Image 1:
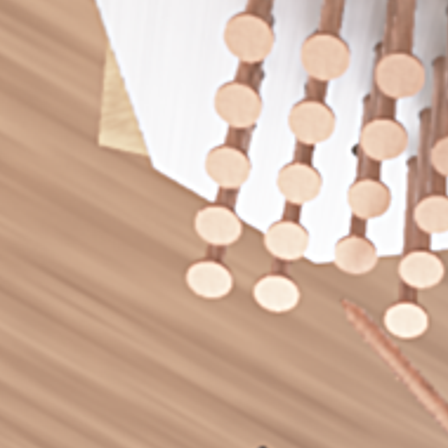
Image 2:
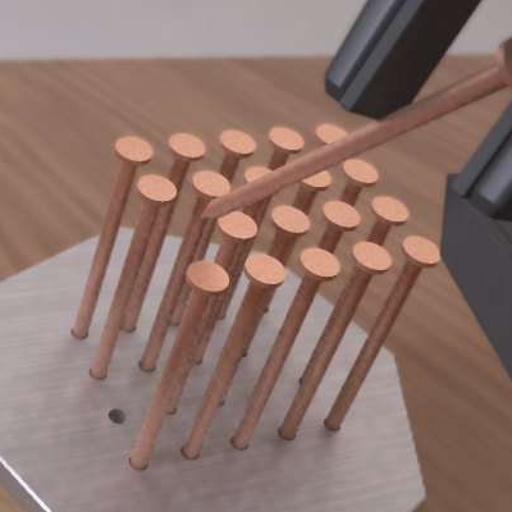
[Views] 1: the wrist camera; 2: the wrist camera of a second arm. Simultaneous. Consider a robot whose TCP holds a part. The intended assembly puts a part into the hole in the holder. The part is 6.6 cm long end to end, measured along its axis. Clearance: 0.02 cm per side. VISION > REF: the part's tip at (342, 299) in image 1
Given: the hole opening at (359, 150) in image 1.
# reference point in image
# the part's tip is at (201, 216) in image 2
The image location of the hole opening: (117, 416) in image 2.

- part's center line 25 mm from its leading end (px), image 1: (437, 407)
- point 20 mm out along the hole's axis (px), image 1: (352, 217)
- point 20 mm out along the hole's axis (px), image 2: (145, 336)
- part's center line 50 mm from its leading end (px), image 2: (423, 111)
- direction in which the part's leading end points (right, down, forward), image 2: [-0.46, 0.29, 0.84]
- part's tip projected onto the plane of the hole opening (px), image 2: (132, 411)
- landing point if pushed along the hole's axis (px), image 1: (360, 135)
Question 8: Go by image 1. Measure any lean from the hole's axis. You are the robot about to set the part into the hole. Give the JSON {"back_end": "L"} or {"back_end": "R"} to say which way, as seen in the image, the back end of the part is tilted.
{"back_end": "R"}
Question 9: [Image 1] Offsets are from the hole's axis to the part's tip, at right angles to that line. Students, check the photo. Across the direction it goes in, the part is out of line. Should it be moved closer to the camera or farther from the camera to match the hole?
Farther
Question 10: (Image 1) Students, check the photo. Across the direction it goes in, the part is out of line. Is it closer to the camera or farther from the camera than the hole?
Closer
